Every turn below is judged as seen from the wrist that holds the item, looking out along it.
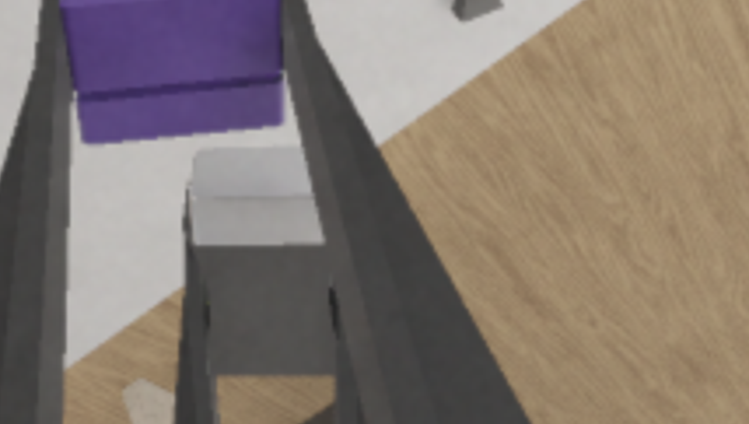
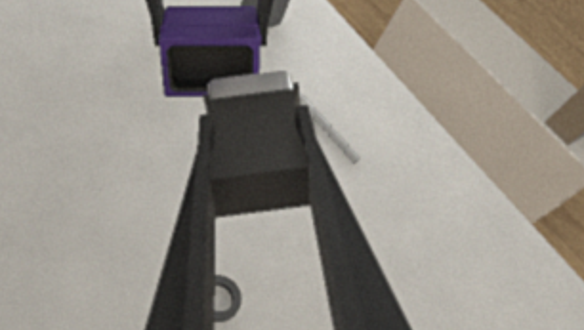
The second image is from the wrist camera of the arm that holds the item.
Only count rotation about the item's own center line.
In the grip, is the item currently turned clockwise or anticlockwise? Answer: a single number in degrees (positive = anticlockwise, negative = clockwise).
3
